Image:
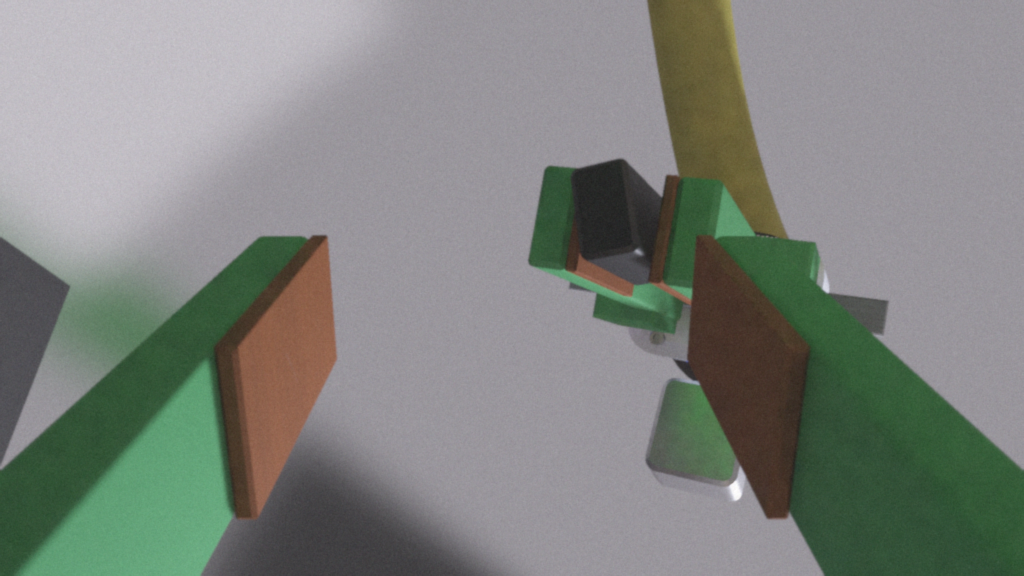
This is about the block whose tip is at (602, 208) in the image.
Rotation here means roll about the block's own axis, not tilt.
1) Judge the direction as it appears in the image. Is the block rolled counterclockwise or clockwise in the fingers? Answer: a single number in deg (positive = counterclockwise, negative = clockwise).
18
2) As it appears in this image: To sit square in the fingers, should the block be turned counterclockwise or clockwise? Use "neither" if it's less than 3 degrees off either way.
clockwise
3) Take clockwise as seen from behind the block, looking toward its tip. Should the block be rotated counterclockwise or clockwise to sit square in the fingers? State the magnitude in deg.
counterclockwise, 18 degrees
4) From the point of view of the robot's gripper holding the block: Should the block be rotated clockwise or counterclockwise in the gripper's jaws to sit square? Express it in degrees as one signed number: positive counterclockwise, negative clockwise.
18
